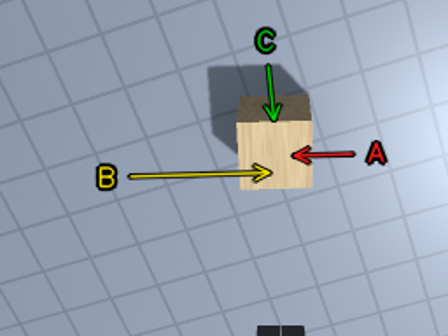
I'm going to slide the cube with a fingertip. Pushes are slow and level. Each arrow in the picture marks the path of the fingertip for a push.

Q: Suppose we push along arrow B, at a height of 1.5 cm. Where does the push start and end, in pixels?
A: From (130, 176) to (269, 172)

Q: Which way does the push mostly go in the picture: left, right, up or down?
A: right

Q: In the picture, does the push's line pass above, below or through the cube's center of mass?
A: Below it

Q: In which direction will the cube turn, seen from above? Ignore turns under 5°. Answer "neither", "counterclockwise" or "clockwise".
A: counterclockwise
